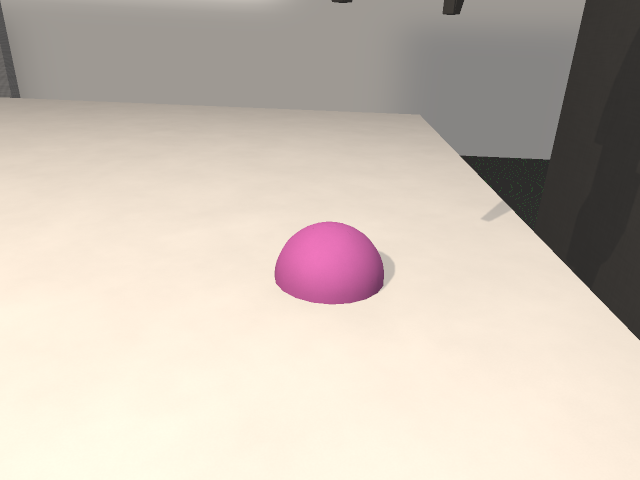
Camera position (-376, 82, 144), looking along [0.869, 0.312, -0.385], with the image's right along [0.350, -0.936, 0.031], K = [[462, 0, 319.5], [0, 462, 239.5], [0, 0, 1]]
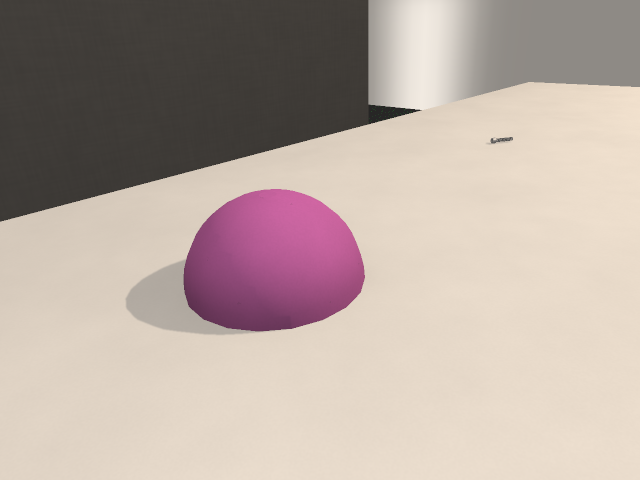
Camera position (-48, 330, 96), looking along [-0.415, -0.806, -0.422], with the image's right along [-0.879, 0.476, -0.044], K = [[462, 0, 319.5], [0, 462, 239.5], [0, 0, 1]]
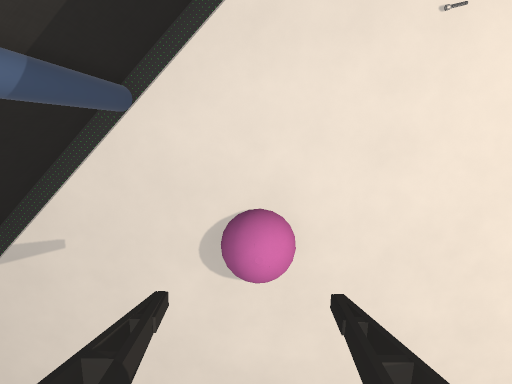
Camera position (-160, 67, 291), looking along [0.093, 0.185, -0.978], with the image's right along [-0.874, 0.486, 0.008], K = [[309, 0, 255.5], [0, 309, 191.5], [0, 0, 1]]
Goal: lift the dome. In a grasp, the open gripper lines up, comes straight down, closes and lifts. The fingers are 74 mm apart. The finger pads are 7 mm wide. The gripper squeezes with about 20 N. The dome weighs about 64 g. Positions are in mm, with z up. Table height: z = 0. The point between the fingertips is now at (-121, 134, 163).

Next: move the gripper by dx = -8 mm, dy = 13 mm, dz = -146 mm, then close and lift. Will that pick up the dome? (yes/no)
no

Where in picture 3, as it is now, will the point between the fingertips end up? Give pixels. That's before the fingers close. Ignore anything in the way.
(266, 220)

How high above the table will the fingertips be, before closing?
17 mm
